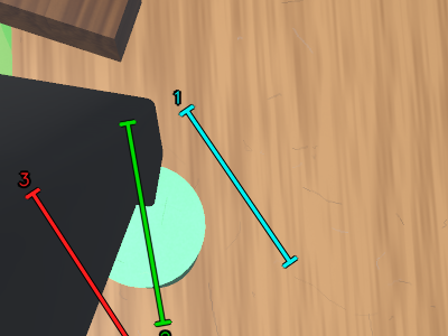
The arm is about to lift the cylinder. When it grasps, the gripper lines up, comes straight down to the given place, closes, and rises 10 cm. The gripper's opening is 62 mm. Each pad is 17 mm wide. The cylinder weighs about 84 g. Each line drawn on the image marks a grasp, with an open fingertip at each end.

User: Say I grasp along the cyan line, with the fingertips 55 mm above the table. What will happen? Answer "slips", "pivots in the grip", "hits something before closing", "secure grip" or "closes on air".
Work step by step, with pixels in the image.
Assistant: Open fingertips: [186, 110] and [290, 261]
Way in: clear.
Between the pads: nothing. They close 7 mm to the side of it.
Answer: closes on air
